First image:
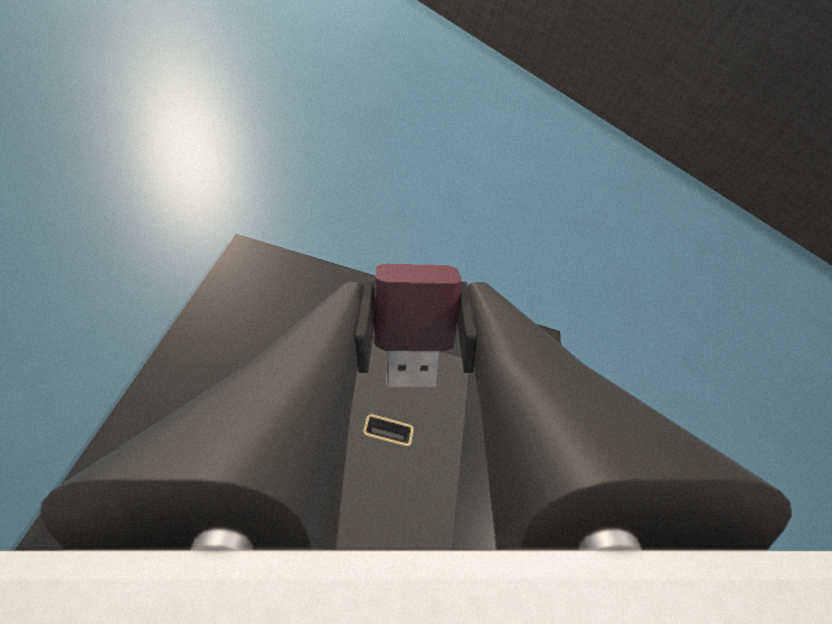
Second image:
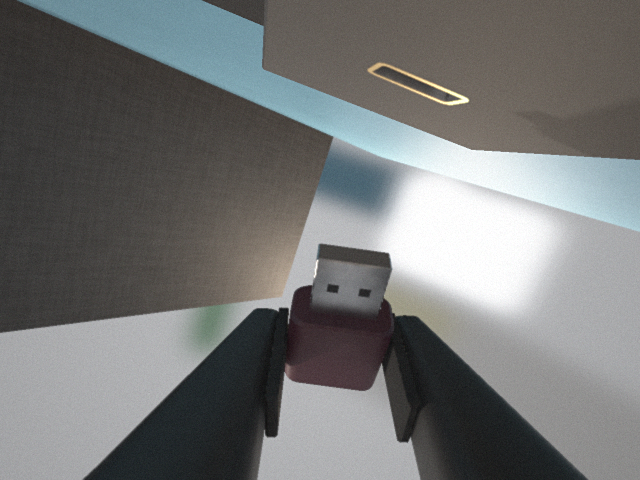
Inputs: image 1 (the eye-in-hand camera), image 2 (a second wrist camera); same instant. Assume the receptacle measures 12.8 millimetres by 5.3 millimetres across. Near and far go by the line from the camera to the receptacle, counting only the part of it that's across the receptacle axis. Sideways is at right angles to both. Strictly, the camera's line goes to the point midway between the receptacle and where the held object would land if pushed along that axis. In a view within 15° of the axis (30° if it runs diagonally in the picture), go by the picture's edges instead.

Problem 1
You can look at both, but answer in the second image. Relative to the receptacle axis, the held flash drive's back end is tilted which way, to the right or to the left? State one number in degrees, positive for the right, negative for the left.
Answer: +6
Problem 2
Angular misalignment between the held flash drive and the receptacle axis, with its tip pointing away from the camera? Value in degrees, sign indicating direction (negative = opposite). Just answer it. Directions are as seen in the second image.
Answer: -23
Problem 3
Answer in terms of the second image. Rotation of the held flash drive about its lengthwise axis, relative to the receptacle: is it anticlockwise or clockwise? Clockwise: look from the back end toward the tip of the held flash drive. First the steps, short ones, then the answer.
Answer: Across its tip, its midline runs from (317, 250) to (391, 260)
Matched to the receptacle, that would run from (317, 253) to (390, 256)
So it's rolled about 9° anticlockwise
Final answer: anticlockwise
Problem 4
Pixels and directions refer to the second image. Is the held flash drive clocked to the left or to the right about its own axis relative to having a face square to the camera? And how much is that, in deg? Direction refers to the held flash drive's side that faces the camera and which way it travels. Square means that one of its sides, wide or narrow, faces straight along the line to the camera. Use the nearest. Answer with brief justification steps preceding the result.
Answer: Across its tip, its midline runs from (317, 250) to (391, 260)
Square to the camera, that would run from (318, 247) to (391, 263)
So it's rolled about 8° to the right
Final answer: 8° right
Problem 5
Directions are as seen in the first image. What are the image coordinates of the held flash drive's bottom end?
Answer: (411, 381)
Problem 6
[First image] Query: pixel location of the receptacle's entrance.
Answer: (388, 430)
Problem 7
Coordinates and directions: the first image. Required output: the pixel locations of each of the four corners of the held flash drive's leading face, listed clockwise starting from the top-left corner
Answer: (386, 376), (434, 376), (436, 387), (387, 387)
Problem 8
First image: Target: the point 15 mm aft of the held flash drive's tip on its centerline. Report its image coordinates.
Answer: (414, 329)
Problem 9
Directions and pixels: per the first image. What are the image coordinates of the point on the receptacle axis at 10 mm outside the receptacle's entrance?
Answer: (396, 414)
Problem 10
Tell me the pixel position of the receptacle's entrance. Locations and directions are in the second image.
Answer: (417, 85)
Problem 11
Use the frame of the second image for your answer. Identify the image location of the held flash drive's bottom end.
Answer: (354, 255)
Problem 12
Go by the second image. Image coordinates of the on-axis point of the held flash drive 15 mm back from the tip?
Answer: (340, 318)
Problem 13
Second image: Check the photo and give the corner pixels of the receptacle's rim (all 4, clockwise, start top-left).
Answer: (371, 71), (383, 64), (465, 99), (445, 102)
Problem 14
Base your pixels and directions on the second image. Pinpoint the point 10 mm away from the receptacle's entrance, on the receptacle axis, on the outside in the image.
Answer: (392, 153)
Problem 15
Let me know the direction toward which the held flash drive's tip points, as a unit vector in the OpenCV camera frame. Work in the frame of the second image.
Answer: [0.12, -0.81, -0.57]
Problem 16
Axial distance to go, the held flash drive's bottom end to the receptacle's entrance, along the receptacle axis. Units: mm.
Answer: 26.7 mm
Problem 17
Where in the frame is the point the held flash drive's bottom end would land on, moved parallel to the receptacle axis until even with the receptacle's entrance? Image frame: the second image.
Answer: (416, 85)
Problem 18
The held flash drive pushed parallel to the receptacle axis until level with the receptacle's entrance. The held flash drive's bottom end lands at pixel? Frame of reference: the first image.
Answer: (388, 429)
